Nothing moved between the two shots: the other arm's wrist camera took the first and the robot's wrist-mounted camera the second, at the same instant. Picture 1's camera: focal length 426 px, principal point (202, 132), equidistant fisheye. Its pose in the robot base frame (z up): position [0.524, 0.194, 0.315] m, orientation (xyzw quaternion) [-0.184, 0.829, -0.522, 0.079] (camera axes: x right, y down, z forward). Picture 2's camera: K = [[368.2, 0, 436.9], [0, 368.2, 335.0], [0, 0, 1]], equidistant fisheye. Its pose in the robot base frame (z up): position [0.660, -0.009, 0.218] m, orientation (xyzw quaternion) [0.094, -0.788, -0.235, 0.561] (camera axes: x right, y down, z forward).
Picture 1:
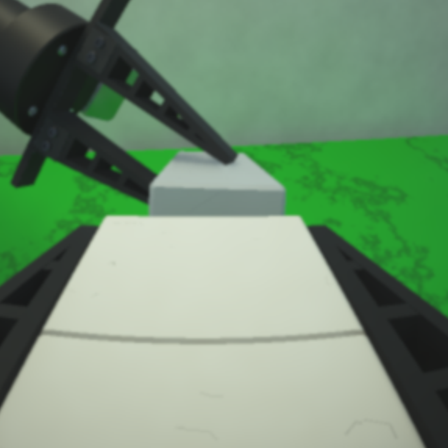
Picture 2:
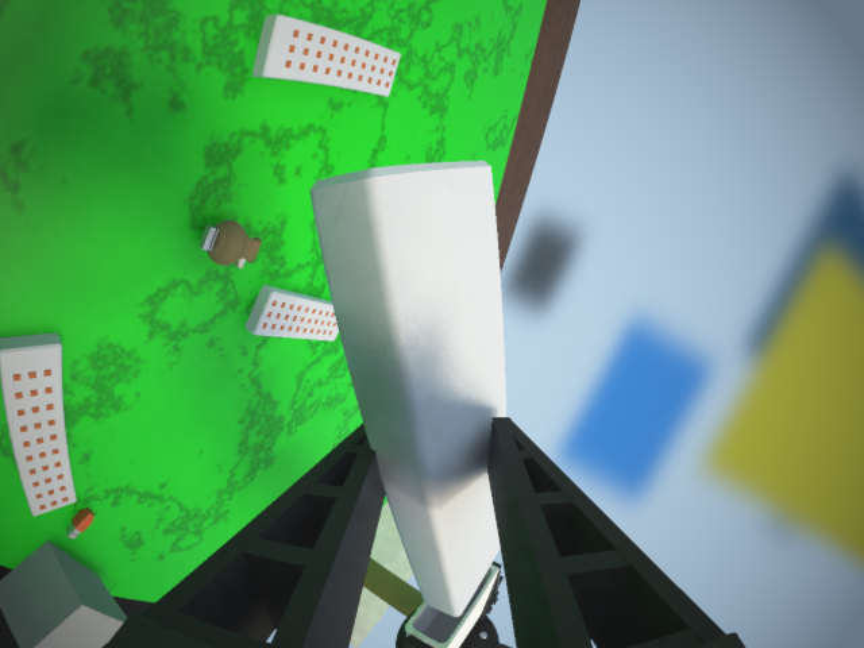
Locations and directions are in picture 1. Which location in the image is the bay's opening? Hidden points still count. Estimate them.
(202, 255)
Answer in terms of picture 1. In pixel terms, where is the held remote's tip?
(217, 208)
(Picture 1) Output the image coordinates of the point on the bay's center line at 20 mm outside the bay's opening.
(202, 223)
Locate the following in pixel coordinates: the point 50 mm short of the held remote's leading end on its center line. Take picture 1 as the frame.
(214, 184)
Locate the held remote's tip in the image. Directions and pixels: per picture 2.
(467, 568)
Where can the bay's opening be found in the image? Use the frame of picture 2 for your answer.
(454, 597)
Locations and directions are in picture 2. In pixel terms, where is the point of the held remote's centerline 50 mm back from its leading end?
(456, 486)
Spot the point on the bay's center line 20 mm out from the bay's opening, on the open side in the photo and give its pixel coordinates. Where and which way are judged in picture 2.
(456, 582)
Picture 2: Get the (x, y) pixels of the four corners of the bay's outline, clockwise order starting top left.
(462, 553), (494, 569), (444, 645), (409, 626)
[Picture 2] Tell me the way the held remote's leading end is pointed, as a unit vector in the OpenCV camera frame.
[0.12, 0.90, 0.42]
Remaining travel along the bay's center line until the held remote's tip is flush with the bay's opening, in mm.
27.3 mm
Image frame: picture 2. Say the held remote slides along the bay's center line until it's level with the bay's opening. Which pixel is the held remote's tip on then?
(462, 592)
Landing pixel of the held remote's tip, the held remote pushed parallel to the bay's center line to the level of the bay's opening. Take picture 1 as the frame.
(221, 249)
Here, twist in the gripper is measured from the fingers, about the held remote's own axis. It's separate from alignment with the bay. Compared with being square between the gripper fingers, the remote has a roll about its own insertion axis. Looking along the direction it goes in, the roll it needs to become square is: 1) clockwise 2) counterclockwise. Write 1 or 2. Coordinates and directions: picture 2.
2
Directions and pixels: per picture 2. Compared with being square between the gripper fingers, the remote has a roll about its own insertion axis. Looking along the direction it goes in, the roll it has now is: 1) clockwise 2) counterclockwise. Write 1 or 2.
1
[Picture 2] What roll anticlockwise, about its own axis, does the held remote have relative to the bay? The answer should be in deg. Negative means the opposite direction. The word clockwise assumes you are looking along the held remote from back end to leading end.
2.0
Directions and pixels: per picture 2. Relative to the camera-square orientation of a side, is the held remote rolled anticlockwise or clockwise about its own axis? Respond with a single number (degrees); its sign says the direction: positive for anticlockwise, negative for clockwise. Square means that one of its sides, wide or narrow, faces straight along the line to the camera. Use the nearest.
-33.9
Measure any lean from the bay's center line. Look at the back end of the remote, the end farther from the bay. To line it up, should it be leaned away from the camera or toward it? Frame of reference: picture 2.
Toward it
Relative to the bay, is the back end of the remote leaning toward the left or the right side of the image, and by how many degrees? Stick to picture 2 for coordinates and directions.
Toward the left side, 8.7 degrees
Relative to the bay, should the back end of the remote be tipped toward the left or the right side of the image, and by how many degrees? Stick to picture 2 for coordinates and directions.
Toward the right side, 8.7 degrees
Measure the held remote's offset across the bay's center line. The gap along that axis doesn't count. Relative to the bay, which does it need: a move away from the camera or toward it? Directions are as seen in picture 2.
toward
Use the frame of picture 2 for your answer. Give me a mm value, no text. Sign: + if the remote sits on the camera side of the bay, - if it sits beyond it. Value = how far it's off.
-3.5
